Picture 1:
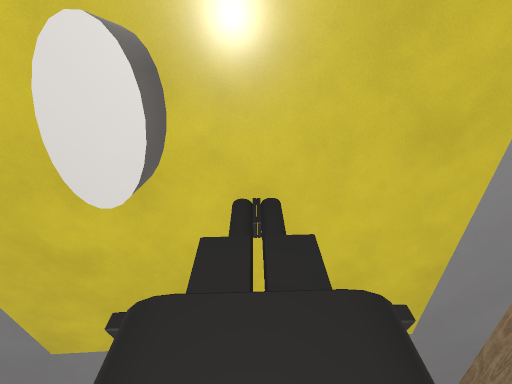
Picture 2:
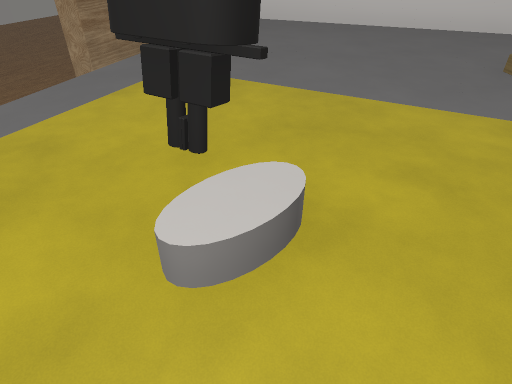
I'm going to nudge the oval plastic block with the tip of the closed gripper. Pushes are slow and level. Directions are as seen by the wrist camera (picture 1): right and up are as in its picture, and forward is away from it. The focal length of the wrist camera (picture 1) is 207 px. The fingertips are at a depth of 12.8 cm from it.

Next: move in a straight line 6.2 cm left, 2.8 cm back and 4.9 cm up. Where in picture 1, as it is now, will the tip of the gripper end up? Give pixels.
[128, 107]

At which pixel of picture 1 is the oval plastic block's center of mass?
[109, 124]

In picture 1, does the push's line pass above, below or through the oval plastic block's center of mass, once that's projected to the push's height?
Above it

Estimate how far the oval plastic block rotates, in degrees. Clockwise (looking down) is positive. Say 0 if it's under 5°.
-14
